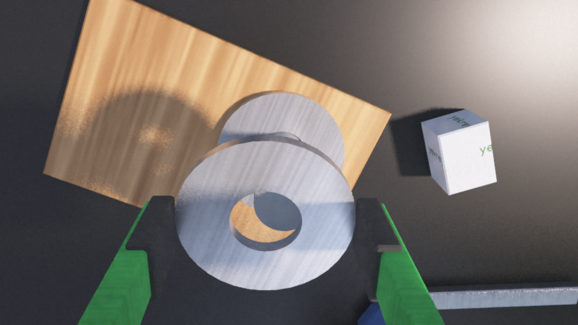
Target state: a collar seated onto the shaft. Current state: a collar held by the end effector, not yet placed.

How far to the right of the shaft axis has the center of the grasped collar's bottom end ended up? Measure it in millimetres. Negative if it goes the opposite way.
-5.5
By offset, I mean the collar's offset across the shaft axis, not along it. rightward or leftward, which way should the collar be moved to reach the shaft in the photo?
rightward
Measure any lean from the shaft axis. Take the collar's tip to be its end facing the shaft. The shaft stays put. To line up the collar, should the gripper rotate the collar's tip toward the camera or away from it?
Rotate the tip 7° away from the camera.
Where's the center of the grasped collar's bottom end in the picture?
(266, 214)
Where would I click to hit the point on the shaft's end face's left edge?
(253, 204)
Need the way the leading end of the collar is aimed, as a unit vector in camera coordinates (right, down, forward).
[-0.03, -0.47, 0.88]
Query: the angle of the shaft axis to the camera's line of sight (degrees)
26
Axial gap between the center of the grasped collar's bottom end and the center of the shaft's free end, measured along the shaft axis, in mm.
6.9 mm
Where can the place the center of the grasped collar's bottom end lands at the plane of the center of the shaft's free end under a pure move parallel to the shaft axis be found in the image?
(266, 203)
